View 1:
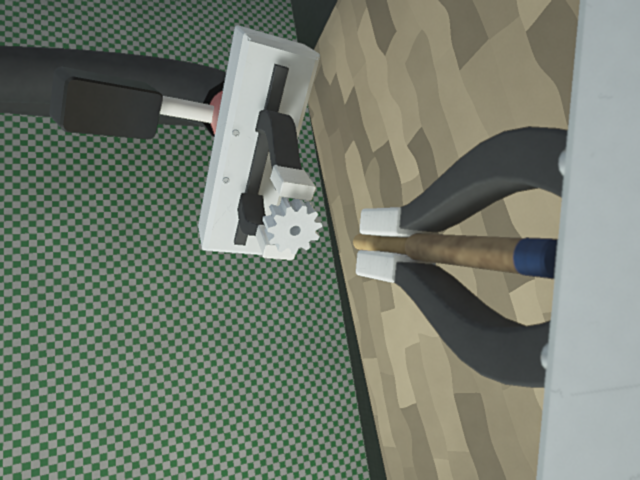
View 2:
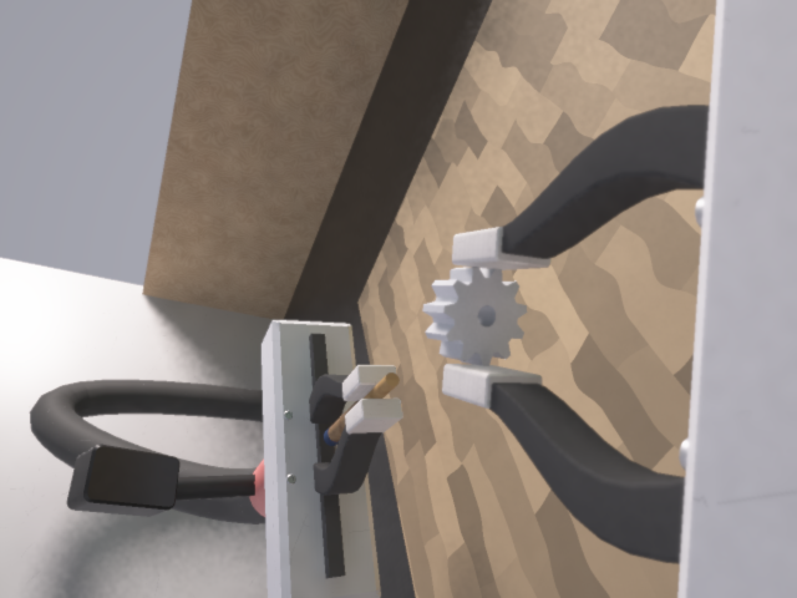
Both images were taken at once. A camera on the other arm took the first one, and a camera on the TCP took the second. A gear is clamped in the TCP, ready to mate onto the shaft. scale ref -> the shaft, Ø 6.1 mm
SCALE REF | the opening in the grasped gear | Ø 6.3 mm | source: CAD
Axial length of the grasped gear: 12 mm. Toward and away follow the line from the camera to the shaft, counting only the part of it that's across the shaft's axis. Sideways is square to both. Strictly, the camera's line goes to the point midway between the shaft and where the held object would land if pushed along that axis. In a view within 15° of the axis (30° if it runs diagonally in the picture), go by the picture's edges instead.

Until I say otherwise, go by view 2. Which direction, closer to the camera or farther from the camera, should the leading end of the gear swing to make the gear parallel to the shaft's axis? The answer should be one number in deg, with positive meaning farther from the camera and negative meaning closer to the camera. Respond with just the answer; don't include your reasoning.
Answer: -18
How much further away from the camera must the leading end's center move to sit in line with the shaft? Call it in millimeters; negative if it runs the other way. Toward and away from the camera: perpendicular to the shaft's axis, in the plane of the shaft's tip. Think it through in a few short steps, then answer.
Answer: View 2: leading end at [464, 314], shaft at [392, 379]
View 1: leading end at [295, 230], shaft at [359, 241]
Let g be the gap along the axis, d the offset away from view 2's camera, and s the offset downward in view 2
s ≈ 0.9 mm
In view 2 it looks 29.7 mm out along the axis: 0.52 g + 0.86 d = 29.7
In view 1 it looks 33.9 mm out along the axis: 0.52 g - 0.66 d - 0.54 s = 33.9
Solving: g = 62.2 mm, d = -3.1 mm
Answer: 3.1
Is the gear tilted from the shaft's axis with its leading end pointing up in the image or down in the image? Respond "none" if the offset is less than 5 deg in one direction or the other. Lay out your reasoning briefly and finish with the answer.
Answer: Leading end at [464, 314]
10 mm back along its center line: [482, 315]
If it were straight, that would be at [480, 299]
The difference has a component of 13.7 px down in the image
At about 3.43 px/mm, that's 13.7 / 3.43 = 4.0 mm
Its tail end leans asin(4.0 / 10) = 24° that way, so its leading end points up in the image
Answer: up
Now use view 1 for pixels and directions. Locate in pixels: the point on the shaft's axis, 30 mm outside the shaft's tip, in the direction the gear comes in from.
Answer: [325, 238]
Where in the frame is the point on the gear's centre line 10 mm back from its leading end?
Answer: [290, 221]
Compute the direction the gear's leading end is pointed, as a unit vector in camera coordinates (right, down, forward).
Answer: [0.31, 0.52, -0.80]
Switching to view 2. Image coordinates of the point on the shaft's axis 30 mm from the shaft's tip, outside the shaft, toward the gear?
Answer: [423, 349]
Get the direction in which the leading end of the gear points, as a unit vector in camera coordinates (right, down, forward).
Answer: [-0.44, -0.01, 0.90]
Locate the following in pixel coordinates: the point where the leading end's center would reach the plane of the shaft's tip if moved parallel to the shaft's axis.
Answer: [389, 385]
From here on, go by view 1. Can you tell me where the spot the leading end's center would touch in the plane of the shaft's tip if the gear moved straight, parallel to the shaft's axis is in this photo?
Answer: [356, 234]
